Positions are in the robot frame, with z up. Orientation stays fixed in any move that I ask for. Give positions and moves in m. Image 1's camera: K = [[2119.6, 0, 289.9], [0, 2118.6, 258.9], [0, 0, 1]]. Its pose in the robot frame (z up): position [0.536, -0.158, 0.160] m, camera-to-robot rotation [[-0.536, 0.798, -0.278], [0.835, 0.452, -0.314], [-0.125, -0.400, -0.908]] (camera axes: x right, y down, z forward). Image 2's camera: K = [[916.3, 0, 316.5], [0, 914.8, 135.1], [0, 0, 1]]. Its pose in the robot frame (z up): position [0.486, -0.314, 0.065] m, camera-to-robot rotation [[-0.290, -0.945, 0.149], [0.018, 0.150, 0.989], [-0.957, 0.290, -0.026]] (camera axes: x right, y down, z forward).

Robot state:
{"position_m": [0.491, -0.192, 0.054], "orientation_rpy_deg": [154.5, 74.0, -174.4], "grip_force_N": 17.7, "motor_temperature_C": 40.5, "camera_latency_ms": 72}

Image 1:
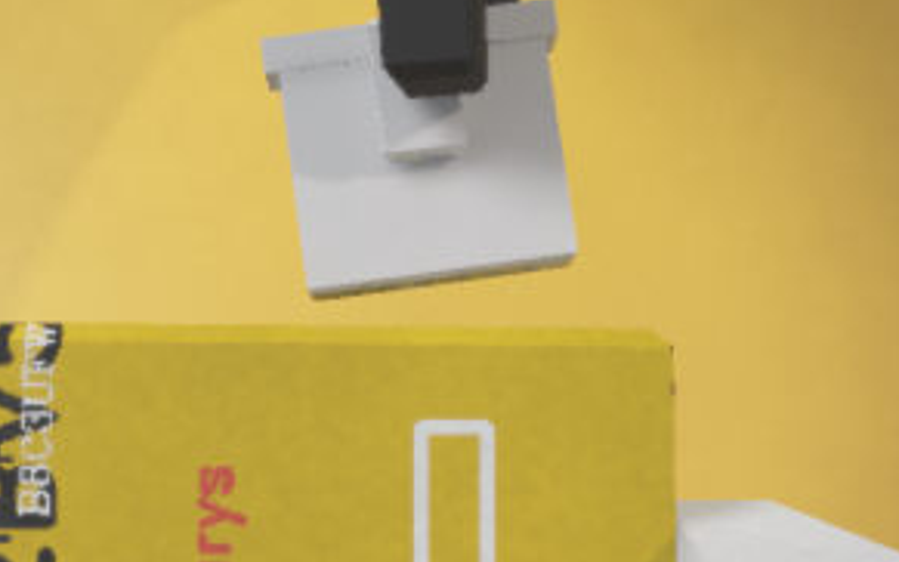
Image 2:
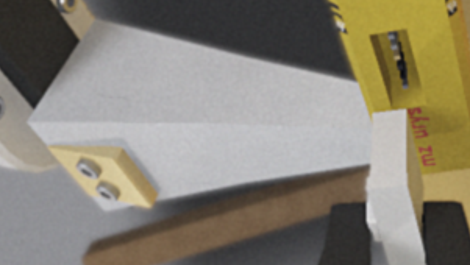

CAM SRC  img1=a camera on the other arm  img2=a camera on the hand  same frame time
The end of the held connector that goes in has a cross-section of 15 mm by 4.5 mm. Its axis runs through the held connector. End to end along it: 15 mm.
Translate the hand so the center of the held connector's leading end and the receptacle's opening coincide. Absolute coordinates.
[0.500, -0.202, 0.052]
